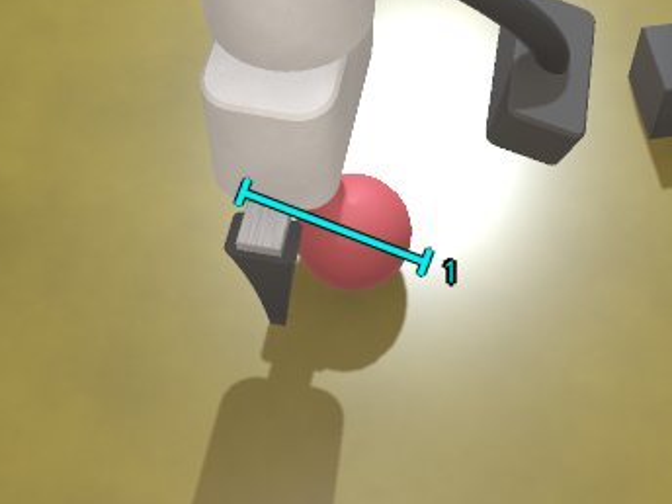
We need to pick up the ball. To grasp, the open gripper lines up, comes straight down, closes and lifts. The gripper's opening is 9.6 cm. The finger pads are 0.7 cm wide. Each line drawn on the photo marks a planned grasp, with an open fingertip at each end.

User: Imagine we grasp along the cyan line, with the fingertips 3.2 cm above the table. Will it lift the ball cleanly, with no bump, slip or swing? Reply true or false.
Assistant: true
